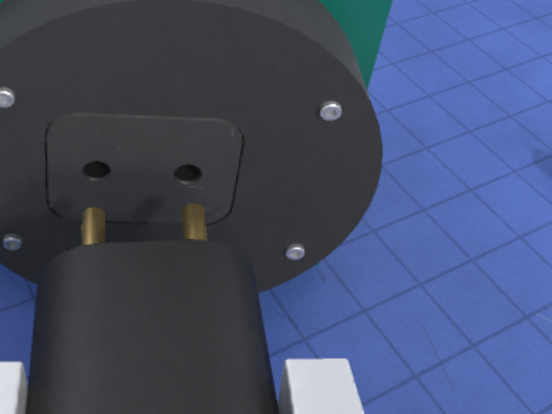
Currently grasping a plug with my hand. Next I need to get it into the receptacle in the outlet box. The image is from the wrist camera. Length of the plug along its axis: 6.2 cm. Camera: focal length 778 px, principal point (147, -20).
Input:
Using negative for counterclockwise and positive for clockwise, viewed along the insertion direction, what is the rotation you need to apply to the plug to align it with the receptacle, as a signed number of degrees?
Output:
+4°
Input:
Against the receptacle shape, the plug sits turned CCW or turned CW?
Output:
CCW
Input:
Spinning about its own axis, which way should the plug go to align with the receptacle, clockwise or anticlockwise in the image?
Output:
It should go clockwise.
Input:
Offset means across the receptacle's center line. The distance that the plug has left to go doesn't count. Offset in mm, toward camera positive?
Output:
2.8 mm
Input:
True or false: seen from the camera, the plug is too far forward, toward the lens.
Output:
True
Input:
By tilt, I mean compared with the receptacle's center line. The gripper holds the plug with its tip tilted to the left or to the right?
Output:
The tip is tilted to the left.
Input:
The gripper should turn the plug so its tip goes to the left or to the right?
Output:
So the tip goes to the right.
